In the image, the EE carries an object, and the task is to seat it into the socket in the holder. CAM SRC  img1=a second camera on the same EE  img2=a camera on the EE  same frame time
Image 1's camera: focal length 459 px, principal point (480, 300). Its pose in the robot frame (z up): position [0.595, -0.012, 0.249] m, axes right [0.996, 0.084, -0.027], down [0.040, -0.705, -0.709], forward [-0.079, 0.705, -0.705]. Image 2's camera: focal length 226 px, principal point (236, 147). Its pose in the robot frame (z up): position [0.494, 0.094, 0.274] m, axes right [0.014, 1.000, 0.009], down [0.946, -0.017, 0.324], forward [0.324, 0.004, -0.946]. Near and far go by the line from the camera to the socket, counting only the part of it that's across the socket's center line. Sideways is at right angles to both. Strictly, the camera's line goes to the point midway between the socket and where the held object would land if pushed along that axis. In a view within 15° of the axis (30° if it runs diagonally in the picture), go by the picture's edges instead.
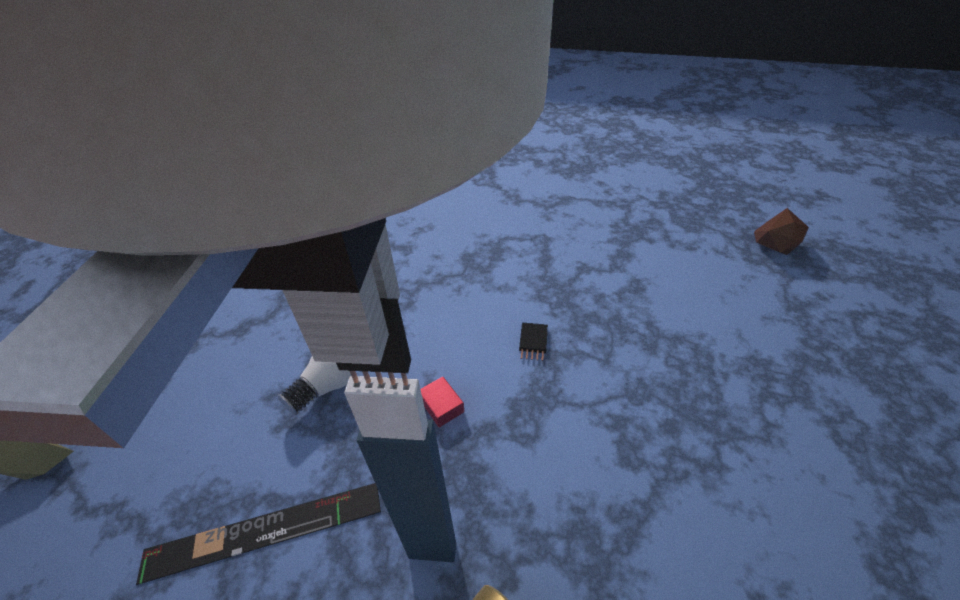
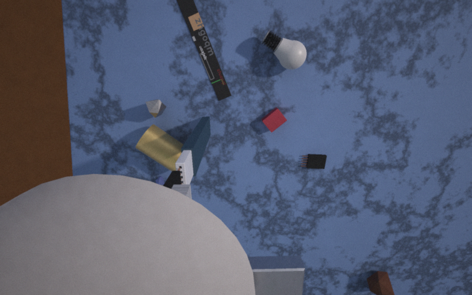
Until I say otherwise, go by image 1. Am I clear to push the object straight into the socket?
Yes. It's lined up and straight, so push it straight in.
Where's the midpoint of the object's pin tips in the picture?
(381, 382)
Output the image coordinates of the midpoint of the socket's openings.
(381, 385)
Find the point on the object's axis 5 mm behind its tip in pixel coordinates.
(377, 371)
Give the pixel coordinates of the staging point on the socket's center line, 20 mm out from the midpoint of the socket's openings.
(367, 339)
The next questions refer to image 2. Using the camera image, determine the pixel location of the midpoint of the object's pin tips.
(180, 178)
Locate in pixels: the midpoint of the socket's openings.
(181, 177)
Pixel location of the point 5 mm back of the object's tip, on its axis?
(178, 182)
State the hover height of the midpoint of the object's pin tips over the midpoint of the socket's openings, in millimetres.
1 mm
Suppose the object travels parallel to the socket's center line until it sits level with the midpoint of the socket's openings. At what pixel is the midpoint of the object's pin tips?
(181, 177)
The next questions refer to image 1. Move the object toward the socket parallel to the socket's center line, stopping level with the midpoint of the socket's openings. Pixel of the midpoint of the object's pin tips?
(382, 385)
